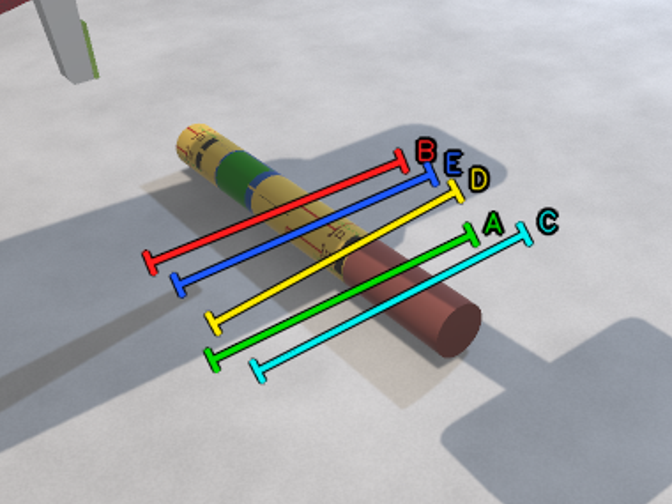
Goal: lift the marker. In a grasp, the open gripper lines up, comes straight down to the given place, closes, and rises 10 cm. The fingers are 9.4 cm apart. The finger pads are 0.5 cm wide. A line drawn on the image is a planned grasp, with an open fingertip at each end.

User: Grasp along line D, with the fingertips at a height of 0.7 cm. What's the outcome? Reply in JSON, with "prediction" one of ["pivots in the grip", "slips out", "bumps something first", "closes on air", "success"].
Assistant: {"prediction": "success"}
